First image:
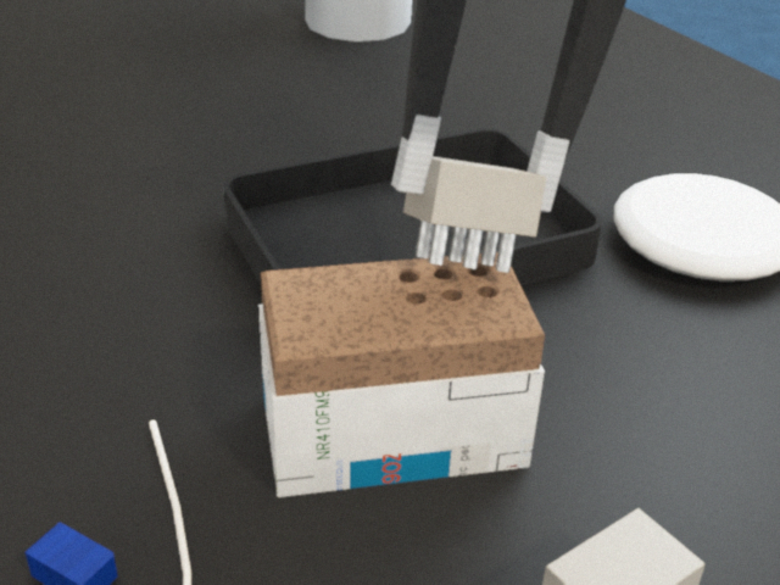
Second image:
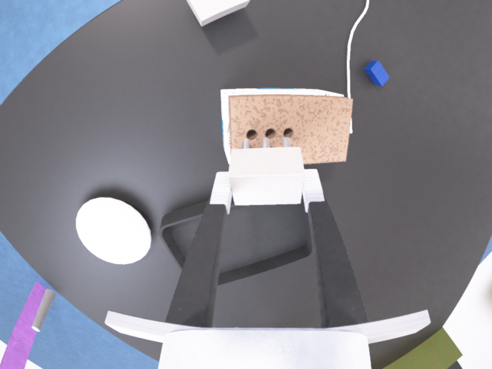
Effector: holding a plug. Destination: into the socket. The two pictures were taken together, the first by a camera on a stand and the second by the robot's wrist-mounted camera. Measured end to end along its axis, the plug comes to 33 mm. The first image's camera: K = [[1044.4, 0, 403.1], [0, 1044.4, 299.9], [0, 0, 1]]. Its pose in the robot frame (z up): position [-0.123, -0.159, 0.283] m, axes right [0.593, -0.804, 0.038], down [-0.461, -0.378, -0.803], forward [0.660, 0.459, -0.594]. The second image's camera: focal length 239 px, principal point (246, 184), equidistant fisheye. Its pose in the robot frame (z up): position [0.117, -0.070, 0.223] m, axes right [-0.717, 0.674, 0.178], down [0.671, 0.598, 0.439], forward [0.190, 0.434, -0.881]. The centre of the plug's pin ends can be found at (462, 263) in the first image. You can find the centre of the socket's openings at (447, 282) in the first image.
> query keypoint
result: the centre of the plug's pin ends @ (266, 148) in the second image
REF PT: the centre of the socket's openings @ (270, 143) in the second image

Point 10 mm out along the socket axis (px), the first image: (449, 258)
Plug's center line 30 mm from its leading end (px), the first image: (477, 173)
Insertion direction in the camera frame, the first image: [-0.04, 0.80, 0.59]
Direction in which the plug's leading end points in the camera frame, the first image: [-0.16, 0.97, 0.16]
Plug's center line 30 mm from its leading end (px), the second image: (267, 187)
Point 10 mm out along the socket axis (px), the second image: (275, 148)
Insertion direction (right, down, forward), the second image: [-0.18, -0.44, 0.88]
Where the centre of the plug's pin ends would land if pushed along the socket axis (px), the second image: (263, 145)
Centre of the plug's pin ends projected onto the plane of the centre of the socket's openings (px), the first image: (460, 280)
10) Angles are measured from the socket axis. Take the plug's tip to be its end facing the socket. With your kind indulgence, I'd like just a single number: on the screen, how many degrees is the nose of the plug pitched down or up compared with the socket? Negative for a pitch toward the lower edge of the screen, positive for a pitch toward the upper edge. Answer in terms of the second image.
+25°
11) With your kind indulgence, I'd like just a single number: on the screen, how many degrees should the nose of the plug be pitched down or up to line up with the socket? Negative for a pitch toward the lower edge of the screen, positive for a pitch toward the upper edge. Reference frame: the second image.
-25°
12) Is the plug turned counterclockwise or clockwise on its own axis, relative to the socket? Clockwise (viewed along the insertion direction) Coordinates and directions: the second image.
Counterclockwise
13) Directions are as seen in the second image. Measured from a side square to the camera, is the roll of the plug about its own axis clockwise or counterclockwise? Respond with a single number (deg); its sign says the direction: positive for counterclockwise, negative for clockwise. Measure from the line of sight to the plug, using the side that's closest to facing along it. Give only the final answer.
1
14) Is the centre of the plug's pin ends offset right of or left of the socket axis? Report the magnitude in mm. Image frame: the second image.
Left, 4.6 mm
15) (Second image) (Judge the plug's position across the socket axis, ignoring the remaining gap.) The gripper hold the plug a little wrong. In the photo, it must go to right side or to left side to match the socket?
Right side
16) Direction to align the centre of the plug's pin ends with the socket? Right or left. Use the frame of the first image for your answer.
Left
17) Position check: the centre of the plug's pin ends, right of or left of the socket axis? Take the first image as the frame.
Right
